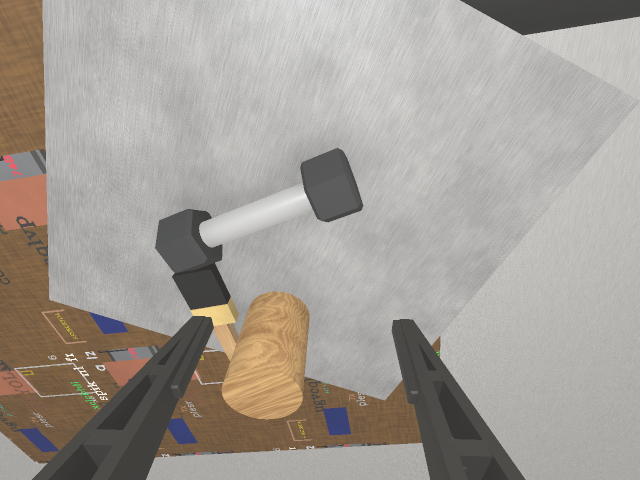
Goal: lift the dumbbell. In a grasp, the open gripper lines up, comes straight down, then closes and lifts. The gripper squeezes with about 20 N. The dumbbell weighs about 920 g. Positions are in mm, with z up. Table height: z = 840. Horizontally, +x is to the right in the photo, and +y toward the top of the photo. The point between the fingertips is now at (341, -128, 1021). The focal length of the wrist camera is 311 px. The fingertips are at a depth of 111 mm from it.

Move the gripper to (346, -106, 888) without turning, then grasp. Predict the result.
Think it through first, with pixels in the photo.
Open fingertips: (278, 162) and (370, 162)
Their height above the table: 48 mm
Way in: clear.
Between the pads: nothing. They close 11 mm short of it.
Answer: The fingers miss it, and close on air.
